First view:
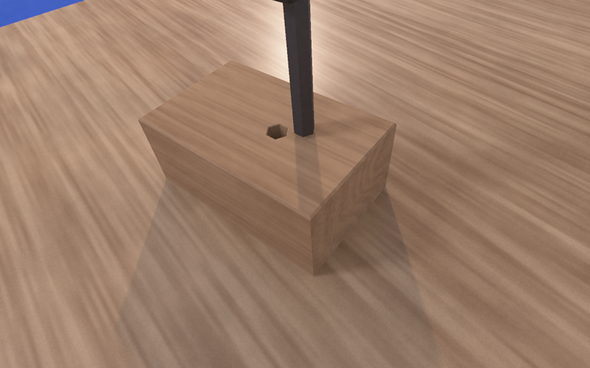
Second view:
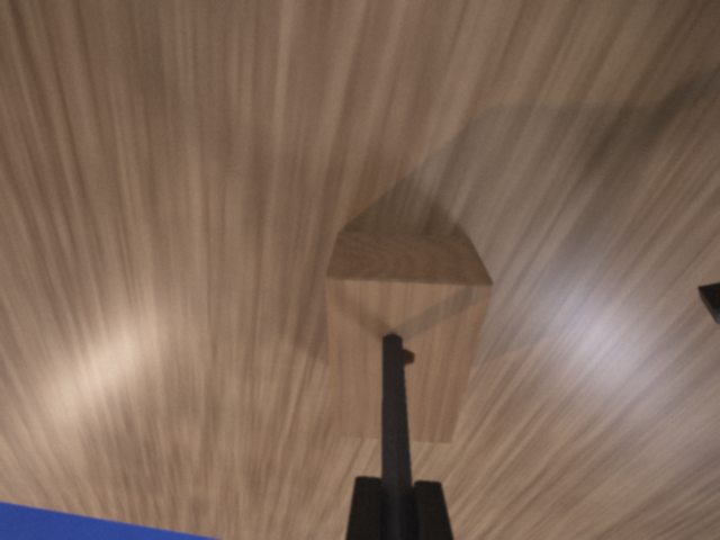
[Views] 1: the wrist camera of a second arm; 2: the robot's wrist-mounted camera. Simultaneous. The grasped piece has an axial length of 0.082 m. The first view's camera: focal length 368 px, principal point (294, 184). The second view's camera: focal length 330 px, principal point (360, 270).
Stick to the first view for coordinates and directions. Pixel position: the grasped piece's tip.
(304, 130)
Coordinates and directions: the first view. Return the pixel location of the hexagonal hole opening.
(277, 131)
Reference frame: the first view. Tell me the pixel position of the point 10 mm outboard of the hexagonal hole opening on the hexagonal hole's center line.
(274, 111)
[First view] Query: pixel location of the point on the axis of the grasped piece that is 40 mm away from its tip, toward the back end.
(298, 33)
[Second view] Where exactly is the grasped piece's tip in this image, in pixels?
(392, 341)
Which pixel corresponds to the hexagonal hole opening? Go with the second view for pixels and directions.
(404, 357)
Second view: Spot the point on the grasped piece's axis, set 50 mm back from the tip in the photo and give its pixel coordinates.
(396, 474)
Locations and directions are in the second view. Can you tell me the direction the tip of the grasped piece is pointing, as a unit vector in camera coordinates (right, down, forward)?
[0.06, -0.51, 0.86]
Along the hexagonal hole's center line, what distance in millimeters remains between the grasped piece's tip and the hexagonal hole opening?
1.1 mm
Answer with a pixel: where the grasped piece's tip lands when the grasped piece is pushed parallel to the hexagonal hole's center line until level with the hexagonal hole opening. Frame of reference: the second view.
(392, 339)
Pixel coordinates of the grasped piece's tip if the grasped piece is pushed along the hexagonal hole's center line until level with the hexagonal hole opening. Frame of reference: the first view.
(304, 132)
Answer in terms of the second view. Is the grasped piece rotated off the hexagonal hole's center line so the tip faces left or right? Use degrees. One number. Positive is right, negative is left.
0
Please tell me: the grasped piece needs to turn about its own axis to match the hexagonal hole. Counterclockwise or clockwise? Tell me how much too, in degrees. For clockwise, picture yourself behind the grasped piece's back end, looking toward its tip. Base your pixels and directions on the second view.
0 deg
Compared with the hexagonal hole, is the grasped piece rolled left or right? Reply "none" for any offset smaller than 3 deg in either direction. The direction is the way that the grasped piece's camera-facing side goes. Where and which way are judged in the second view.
none
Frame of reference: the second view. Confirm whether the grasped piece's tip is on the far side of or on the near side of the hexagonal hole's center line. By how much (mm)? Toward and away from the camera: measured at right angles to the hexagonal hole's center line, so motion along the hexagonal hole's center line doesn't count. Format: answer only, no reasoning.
Near side, 10.2 mm
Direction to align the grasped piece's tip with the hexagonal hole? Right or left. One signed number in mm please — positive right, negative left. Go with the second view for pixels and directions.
4.6
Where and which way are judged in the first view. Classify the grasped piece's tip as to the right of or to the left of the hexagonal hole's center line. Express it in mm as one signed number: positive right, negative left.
10.9
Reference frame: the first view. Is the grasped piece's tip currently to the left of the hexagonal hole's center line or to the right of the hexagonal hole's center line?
Right
